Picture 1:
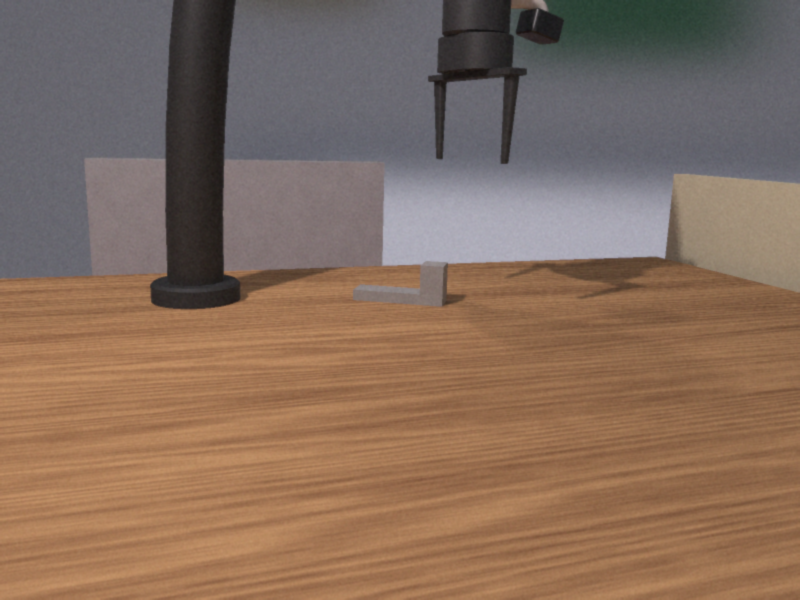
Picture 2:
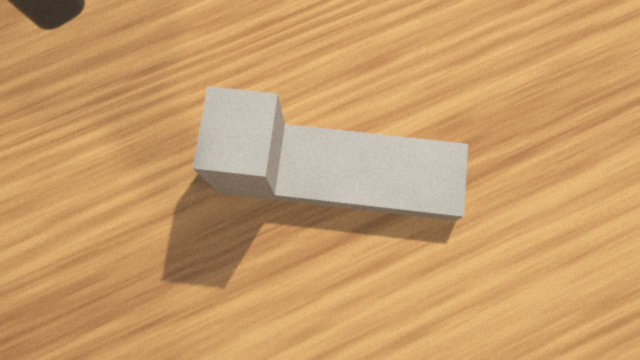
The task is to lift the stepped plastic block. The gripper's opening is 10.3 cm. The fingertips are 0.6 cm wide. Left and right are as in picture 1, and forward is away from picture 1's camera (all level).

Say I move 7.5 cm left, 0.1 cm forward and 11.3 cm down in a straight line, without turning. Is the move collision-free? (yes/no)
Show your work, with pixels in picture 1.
Path of the gripper's tip: (469, 161) to (390, 272)
Height above the table: 14.9 cm to 3.6 cm
Nothing is in the way.
Answer: yes
